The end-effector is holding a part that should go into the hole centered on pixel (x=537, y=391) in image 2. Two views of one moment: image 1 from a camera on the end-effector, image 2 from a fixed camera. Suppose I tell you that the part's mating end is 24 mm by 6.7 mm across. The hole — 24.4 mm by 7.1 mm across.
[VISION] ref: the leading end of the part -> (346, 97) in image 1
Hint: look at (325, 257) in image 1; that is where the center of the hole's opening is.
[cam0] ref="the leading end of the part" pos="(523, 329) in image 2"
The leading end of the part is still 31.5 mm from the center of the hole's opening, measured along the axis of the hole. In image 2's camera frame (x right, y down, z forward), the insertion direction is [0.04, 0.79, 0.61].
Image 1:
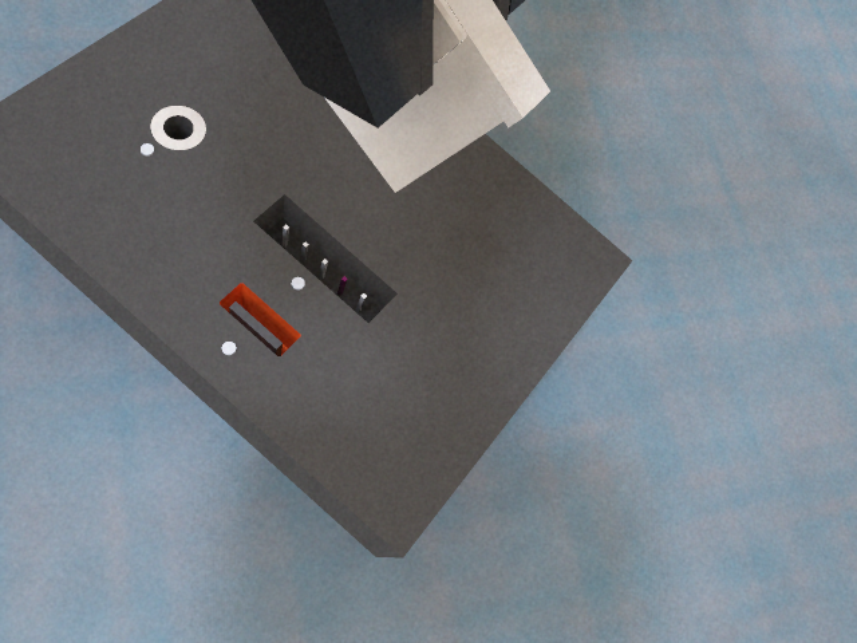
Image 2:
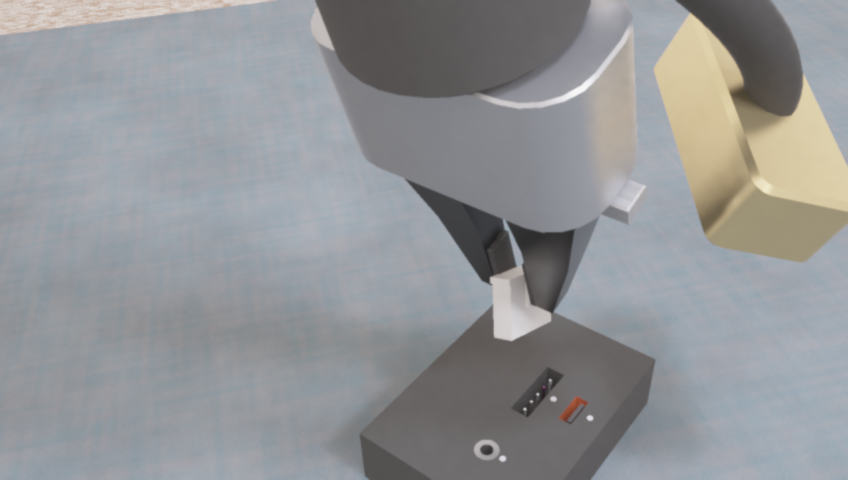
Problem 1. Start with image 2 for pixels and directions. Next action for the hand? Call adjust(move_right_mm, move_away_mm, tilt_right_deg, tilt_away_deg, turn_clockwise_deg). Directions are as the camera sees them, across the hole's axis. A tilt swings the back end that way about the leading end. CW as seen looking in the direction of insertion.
adjust(6.2, 1.8, 4, -26, 0)

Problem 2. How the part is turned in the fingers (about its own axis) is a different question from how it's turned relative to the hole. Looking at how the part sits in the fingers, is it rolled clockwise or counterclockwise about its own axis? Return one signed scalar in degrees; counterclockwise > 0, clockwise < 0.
-3
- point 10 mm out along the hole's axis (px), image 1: (332, 229)
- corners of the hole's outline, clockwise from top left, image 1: (252, 221), (284, 194), (397, 293), (368, 323)
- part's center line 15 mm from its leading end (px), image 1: (428, 23)
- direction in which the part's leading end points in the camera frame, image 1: [-0.64, 0.26, 0.72]
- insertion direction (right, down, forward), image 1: [-0.24, 0.32, 0.92]
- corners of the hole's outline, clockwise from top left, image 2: (547, 366), (564, 375), (527, 417), (510, 408)
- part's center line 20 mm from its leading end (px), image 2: (521, 271)
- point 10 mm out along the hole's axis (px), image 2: (539, 372)
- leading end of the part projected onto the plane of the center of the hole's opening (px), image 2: (520, 393)
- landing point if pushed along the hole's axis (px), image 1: (323, 221)
